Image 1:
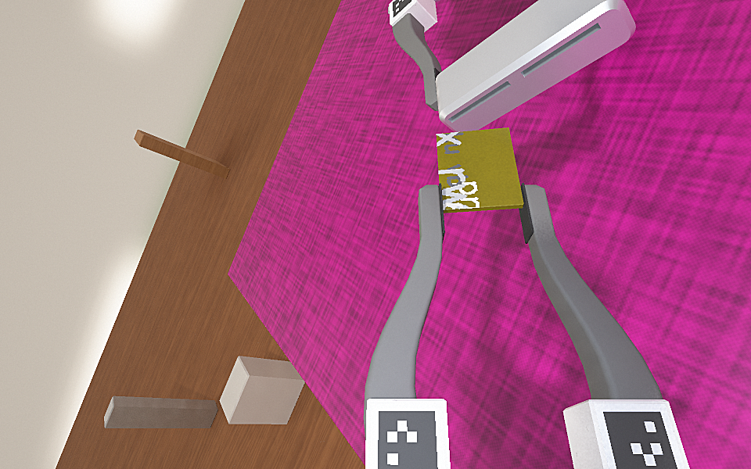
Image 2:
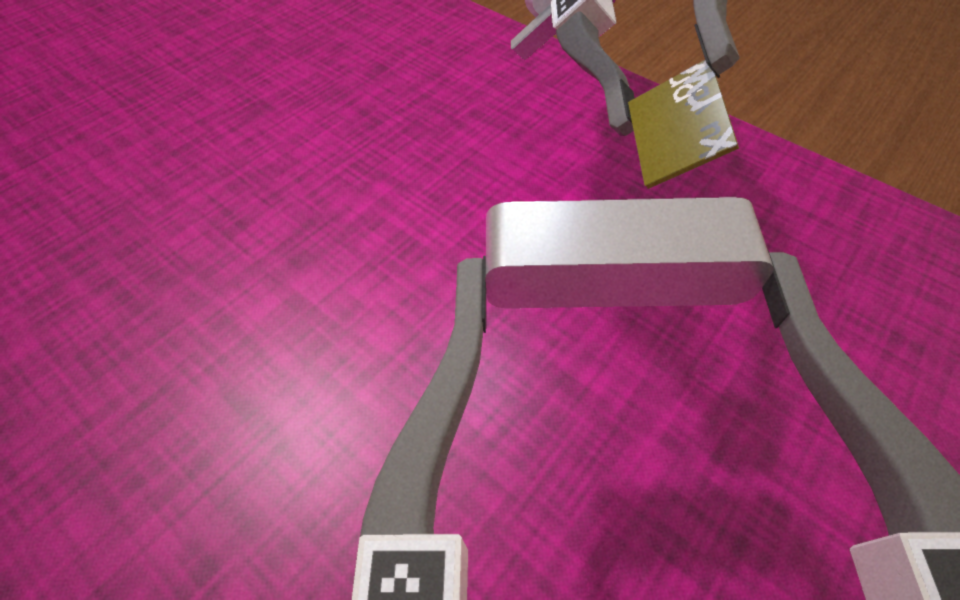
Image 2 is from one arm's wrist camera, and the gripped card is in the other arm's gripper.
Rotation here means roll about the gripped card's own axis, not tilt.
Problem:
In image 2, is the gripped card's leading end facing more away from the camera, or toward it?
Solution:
Toward

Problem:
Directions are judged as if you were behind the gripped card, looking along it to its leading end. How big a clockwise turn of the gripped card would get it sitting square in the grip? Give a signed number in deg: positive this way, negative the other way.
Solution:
+8

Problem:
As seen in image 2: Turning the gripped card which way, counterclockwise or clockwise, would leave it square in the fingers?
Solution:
Counterclockwise

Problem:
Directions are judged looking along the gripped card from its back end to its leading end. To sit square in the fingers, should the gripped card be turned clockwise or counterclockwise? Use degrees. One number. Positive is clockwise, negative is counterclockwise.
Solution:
+8

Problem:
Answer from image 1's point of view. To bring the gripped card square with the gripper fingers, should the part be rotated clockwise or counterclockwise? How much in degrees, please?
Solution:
Clockwise, 8°
